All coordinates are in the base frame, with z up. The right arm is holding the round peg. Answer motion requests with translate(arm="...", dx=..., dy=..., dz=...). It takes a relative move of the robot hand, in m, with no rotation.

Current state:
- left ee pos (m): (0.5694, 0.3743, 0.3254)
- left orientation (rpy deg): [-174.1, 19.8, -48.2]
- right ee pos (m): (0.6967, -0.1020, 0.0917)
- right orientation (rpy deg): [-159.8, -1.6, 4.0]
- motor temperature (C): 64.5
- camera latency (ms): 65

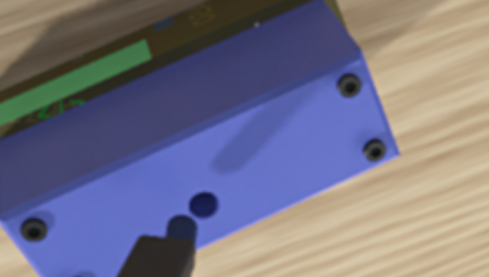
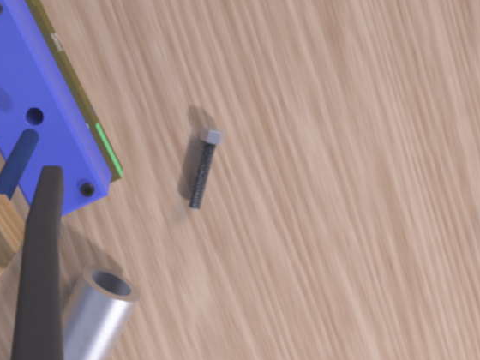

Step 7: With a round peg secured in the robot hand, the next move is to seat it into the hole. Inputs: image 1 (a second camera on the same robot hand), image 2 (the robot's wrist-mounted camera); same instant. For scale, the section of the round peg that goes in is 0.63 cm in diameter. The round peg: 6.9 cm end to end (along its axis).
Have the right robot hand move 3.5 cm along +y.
translate(arm="right", dx=0.0000, dy=0.0350, dz=0.0000)
